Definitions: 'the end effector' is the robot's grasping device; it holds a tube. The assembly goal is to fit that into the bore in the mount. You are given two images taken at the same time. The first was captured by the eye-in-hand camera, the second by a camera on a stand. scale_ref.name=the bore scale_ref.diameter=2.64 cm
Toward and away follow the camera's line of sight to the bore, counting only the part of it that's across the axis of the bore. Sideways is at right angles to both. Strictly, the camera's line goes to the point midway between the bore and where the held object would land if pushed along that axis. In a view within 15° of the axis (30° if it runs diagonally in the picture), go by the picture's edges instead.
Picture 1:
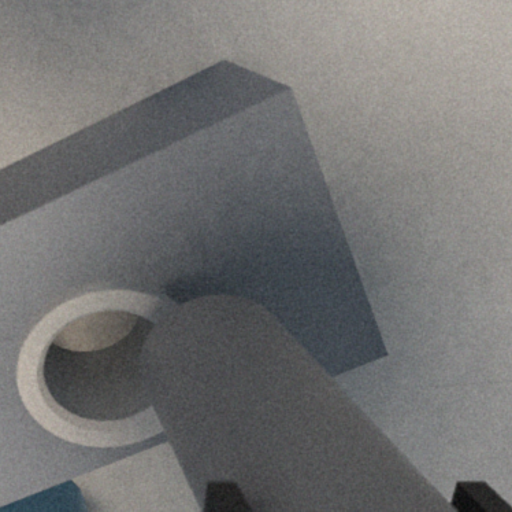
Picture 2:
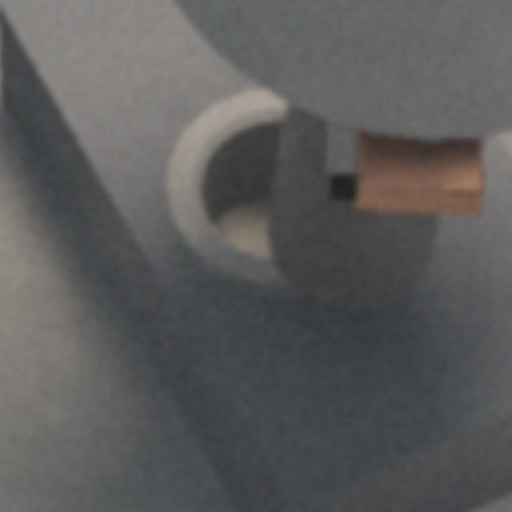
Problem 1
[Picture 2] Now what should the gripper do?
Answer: Swing the tube's rear end 2° left, pivoting on its tip. Move the tube 11 mm left and 14 mm farther from the camera. Then slide it straight in.
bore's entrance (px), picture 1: [110, 372]
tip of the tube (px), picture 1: [212, 360]
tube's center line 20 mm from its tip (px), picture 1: [266, 439]
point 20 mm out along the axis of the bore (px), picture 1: [136, 448]
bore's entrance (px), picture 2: [283, 184]
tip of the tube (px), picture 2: [350, 235]
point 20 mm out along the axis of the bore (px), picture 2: [288, 116]
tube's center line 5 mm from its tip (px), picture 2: [354, 218]
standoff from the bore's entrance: 10 mm
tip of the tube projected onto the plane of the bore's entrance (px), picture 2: [347, 268]
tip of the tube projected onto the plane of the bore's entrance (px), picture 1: [193, 328]

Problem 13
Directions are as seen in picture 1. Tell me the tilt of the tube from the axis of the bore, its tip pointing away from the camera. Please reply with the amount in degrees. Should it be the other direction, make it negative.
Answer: 2

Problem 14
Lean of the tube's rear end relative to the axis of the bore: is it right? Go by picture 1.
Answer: yes

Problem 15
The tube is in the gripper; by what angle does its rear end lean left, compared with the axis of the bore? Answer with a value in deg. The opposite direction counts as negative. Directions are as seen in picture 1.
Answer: -2
